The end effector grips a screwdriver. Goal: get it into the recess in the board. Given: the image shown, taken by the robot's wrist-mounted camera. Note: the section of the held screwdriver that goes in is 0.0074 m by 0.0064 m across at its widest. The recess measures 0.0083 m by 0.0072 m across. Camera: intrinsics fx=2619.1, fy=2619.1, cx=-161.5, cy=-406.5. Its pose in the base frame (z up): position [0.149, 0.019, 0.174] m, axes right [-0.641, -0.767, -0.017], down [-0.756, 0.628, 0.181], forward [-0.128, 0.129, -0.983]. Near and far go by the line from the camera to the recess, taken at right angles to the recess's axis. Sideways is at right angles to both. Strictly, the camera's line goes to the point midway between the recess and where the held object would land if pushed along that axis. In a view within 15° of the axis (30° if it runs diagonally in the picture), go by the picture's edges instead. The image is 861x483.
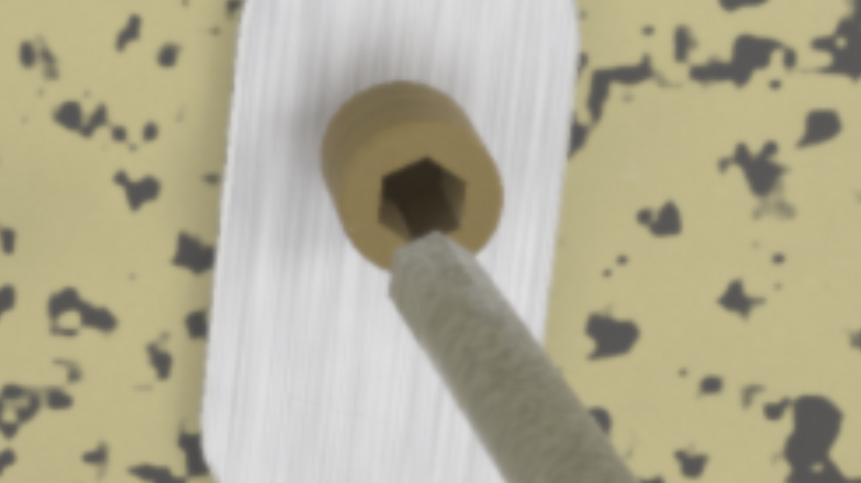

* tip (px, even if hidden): [429, 272]
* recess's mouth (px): [421, 202]
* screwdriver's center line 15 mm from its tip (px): [490, 363]
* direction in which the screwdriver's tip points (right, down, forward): [-0.07, -0.18, 0.98]
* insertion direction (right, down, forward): [0.02, -0.18, 0.98]
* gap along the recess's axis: 18 mm
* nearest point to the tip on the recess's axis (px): [469, 299]
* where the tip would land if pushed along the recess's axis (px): [384, 177]
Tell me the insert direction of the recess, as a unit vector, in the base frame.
[0.00, 0.00, -1.00]
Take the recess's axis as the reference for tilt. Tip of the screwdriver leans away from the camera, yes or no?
No
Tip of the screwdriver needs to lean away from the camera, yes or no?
Yes
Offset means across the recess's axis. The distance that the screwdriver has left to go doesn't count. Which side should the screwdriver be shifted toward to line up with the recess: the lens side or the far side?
the far side
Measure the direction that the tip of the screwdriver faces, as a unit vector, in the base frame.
[0.06, 0.07, -1.00]
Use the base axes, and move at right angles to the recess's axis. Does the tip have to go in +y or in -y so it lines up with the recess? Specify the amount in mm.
1 mm -y
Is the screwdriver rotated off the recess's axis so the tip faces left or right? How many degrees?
5° left
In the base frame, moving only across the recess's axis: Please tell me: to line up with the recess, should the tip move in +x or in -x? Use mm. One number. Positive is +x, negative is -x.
-4
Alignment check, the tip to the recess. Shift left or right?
right
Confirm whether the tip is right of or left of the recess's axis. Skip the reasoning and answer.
left
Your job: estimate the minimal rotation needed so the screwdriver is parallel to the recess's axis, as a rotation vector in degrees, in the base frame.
[-4, 4, 0]
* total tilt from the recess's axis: 5°
